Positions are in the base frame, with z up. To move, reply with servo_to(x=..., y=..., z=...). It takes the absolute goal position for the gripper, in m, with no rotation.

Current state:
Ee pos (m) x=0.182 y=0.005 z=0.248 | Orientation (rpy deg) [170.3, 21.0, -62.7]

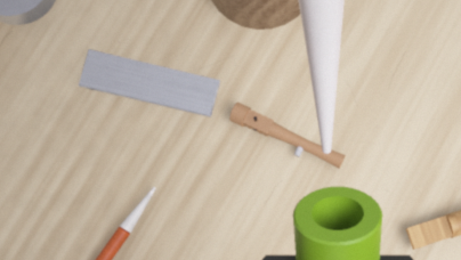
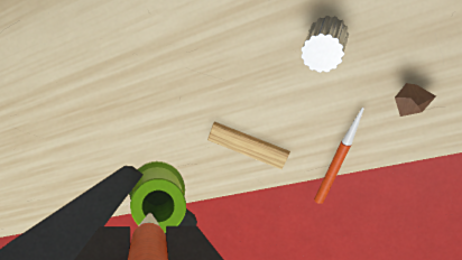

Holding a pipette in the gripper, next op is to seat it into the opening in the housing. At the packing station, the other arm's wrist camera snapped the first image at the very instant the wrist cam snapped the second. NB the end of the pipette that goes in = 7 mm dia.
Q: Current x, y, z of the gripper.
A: x=0.182 y=0.005 z=0.248
